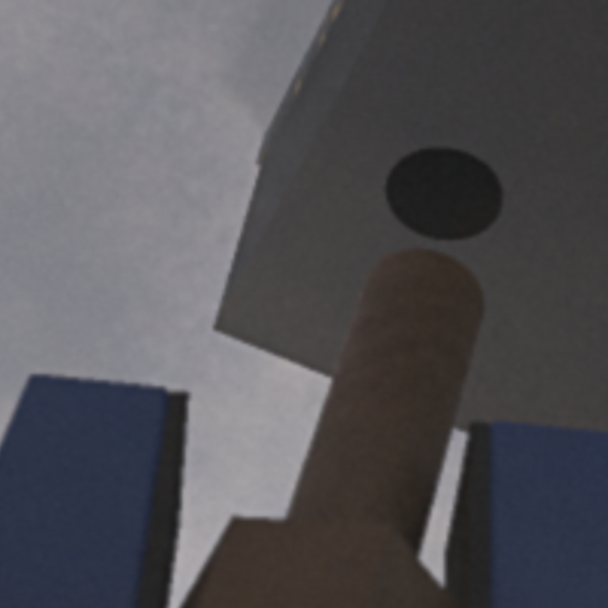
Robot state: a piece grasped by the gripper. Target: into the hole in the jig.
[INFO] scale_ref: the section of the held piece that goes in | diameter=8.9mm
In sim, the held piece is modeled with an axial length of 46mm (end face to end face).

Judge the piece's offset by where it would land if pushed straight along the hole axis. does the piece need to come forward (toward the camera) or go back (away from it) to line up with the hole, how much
back, 4.7 mm

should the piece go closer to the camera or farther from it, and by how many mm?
farther from the camera, 4.7 mm

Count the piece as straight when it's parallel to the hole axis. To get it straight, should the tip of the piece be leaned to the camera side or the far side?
Lean it 4° to the camera side.

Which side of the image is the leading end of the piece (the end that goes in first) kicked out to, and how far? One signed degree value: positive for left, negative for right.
-4°

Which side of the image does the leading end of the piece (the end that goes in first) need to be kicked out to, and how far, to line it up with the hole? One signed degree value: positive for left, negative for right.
4°
